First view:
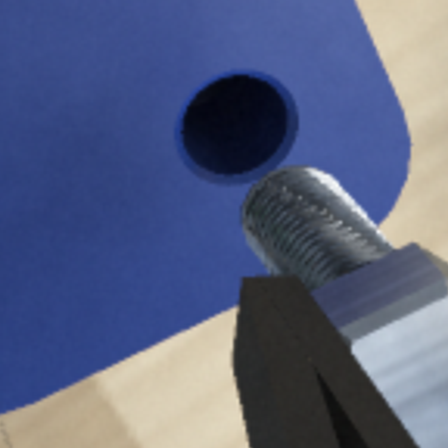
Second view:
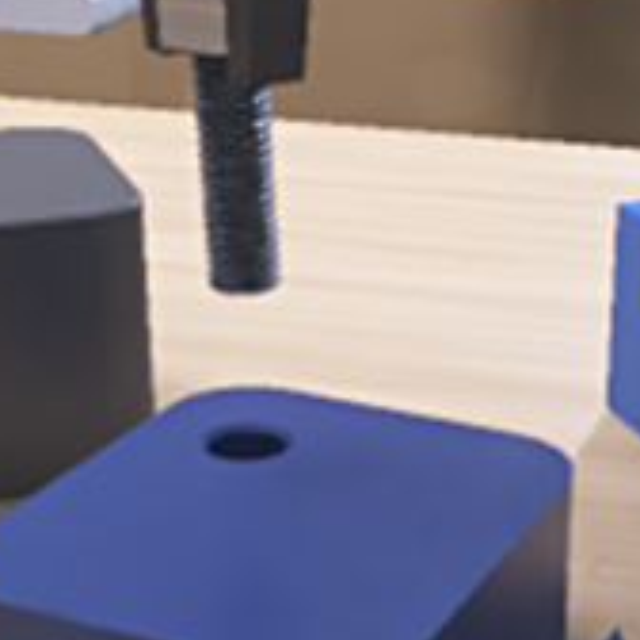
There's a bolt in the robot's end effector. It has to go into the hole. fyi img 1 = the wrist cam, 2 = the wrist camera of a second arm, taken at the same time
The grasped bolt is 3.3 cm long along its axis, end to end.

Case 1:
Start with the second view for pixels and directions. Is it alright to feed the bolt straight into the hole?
Yes. It's lined up and straight, so push it straight in.
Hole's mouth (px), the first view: [236, 128]
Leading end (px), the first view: [291, 211]
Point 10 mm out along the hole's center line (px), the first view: [267, 170]
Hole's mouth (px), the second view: [246, 441]
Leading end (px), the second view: [244, 284]
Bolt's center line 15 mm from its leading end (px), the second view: [234, 144]
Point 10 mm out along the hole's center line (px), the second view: [243, 355]
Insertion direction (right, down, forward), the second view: [-0.04, 0.91, 0.41]
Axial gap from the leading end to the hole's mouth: 17.9 mm
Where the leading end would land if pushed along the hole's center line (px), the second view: [250, 441]
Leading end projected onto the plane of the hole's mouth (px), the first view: [233, 132]
